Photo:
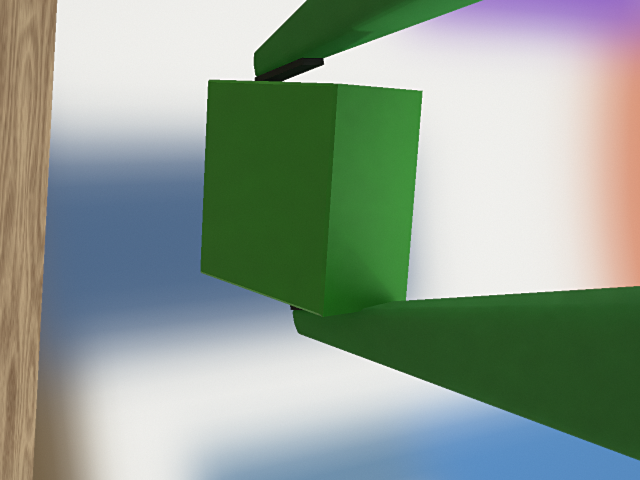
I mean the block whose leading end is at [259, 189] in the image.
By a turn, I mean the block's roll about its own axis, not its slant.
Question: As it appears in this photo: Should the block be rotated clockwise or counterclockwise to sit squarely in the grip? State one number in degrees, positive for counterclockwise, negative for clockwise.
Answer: 14
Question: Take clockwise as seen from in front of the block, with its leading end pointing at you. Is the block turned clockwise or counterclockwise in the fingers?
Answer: clockwise
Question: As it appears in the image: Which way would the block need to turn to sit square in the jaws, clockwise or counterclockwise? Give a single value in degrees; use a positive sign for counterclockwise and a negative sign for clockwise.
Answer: 14
